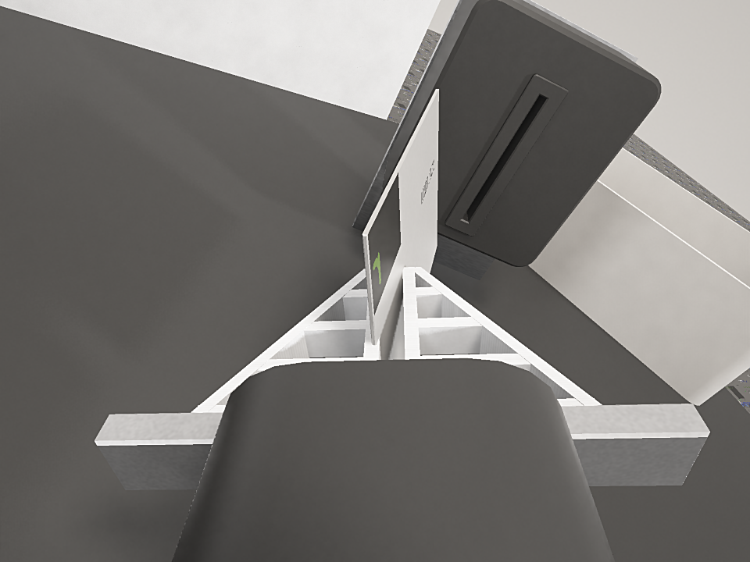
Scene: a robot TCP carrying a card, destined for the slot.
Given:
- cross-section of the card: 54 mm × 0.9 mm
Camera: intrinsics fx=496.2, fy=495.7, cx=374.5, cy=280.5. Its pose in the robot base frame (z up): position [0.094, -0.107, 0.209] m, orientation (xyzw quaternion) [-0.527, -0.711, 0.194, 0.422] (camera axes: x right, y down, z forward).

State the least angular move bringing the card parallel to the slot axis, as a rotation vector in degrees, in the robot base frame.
[0, -3, 8]
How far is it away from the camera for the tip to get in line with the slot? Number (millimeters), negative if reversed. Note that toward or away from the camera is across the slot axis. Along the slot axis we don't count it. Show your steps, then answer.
Tip at [436, 174], slot at [501, 164]
Gap along the axis ≈ 35.2 mm
Pushed straight in, it lands at [435, 136]
Its miss has a component of 41.2 px closer to the camera
Scale that way ≈ 2.46 px/mm
Offset = 41.2 / 2.46 = 16.7 mm
=> +16.7
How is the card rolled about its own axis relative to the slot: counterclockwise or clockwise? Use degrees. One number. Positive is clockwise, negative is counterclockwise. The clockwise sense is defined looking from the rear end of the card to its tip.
-27
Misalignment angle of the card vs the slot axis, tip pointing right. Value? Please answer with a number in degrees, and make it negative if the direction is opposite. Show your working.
Tip at [436, 174]
50 mm back along its center line: [409, 257]
If it were straight, that would be at [439, 259]
The difference has a component of 29.0 px left
At about 4.07 px/mm, that's 29.0 / 4.07 = 7.1 mm
Its rear end leans asin(7.1 / 50) = 8° that way, so its tip points right
=> +8
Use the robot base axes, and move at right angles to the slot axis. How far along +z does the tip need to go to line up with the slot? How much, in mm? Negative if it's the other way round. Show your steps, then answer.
Move right ≈ 22.6 mm, along [0.00, 0.78, 0.63]
Move farther from the camera ≈ 16.8 mm, along [0.00, 0.63, -0.78]
z: 22.6 × 0.63 + 16.8 × -0.78 = 1.1 mm
=> +1.1
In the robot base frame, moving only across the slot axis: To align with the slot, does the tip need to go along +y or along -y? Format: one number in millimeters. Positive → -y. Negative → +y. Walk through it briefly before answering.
Move right ≈ 22.6 mm, along [0.00, 0.78, 0.63]
Move farther from the camera ≈ 16.8 mm, along [0.00, 0.63, -0.78]
y: 22.6 × 0.78 + 16.8 × 0.63 = 28.2 mm
=> -28.2
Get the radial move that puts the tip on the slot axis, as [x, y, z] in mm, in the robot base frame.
[0.0, 28.1, 1.2]
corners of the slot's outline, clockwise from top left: [539, 95], [547, 99], [468, 222], [461, 219]
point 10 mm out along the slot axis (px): [504, 174]
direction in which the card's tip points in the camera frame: [0.23, -0.57, 0.79]
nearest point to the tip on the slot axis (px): [513, 206]
